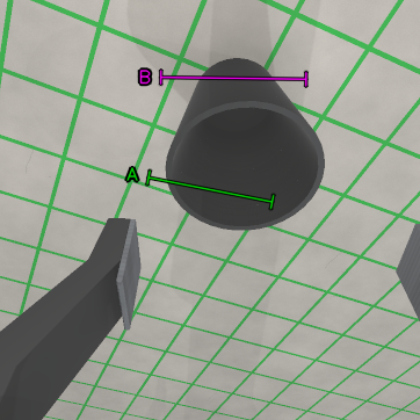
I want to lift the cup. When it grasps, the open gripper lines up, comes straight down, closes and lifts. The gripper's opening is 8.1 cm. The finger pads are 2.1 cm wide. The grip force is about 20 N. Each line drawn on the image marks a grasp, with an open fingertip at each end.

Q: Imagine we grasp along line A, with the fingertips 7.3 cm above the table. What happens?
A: A finger hits the cup on the way in.
